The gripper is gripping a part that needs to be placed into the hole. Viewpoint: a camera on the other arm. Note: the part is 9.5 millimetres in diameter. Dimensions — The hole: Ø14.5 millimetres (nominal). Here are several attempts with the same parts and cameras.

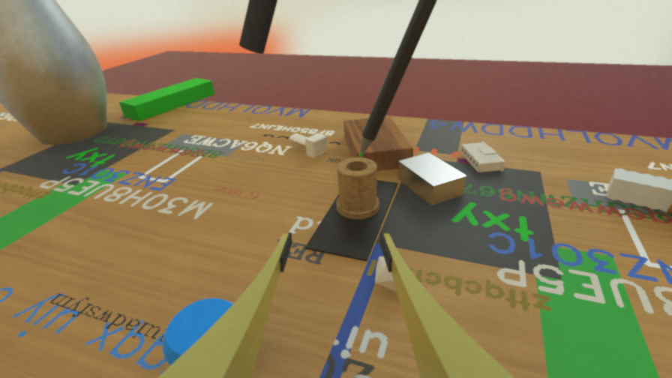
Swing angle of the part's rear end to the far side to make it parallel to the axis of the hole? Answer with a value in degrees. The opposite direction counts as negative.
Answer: -5.3

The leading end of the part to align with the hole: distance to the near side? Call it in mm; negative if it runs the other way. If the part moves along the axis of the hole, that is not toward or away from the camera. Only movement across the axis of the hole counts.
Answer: 0

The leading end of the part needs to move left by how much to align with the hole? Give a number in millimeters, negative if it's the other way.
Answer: 2

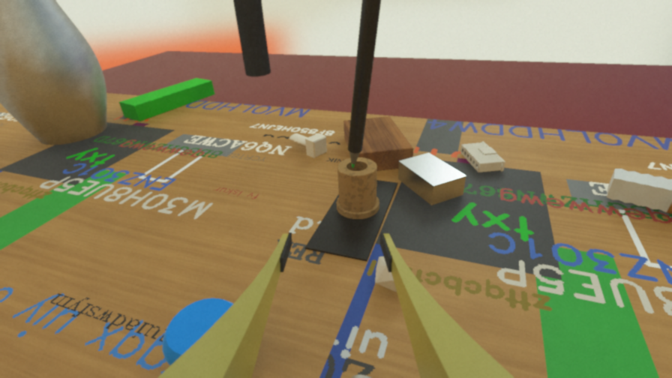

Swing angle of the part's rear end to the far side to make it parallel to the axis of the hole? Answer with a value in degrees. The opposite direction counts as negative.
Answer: 8.5

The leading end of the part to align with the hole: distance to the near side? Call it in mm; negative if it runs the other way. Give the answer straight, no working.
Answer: -3

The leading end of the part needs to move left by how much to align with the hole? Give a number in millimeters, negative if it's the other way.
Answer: -3

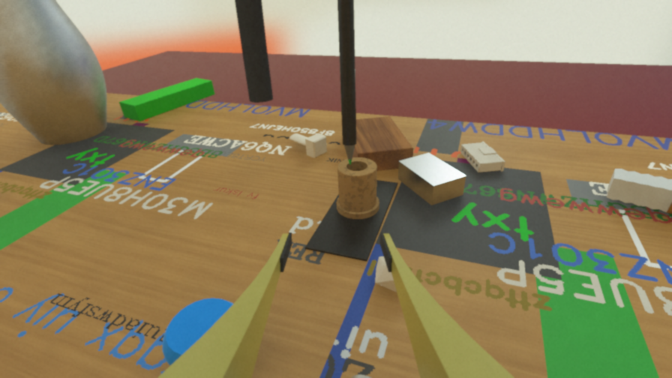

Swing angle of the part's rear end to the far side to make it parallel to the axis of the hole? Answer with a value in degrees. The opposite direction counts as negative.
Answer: -6.6

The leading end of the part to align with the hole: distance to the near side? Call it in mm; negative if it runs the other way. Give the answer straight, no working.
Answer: 1

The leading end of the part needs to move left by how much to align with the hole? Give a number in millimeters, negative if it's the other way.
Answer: -5

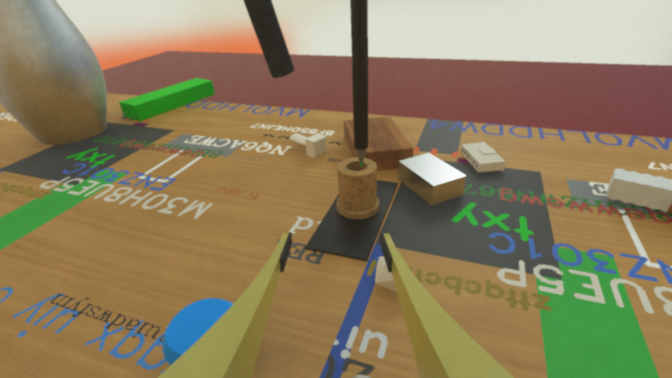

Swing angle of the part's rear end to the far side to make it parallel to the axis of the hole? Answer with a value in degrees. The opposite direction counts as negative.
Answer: 0.0

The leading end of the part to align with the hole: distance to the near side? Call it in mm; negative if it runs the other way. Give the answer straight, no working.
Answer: -1

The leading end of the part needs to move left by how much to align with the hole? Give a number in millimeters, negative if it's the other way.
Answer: 3

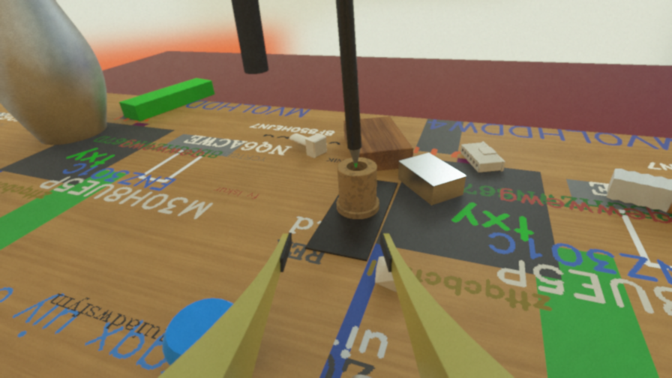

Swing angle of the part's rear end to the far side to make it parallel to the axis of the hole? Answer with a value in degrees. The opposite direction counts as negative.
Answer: -0.4

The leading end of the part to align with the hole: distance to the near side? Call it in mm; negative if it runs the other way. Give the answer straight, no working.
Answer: -5

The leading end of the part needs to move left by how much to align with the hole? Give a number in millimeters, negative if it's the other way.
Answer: -1

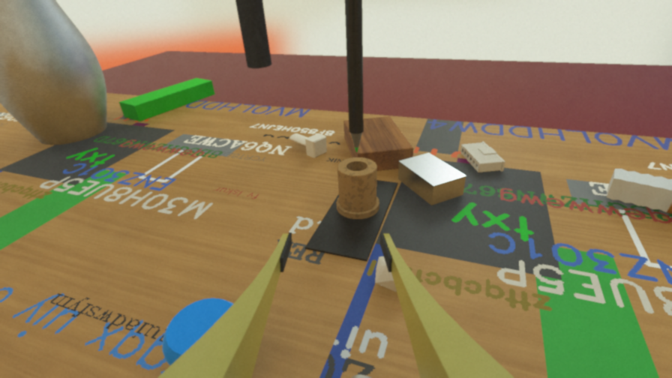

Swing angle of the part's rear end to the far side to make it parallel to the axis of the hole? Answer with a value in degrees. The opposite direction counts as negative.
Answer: 0.0

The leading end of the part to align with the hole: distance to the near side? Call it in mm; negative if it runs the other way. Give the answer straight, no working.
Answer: 0

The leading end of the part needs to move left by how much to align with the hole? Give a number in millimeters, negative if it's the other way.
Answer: 0

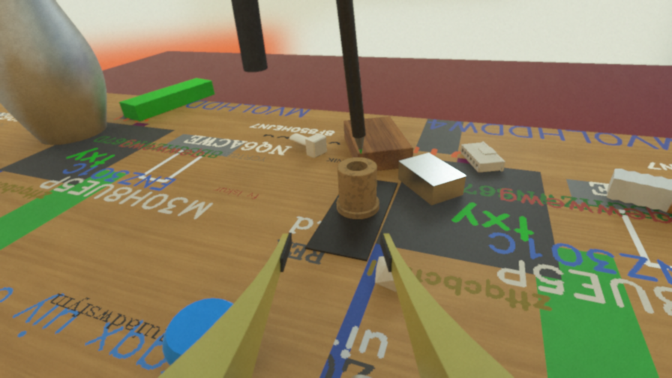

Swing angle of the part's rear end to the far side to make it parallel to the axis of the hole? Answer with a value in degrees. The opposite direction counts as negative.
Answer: 5.5

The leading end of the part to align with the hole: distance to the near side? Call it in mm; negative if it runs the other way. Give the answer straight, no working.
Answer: 14

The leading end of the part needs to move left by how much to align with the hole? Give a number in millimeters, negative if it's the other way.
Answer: 3

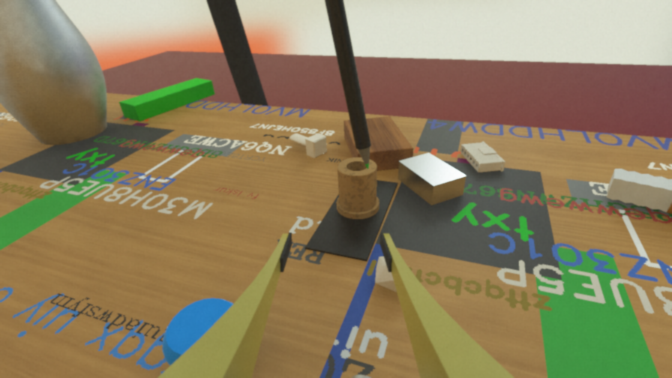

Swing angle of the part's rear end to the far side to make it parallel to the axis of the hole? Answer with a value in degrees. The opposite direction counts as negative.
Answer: -4.8

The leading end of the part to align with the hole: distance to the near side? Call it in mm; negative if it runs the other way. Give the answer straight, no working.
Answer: -21

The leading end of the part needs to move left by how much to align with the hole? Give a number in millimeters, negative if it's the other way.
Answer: 7
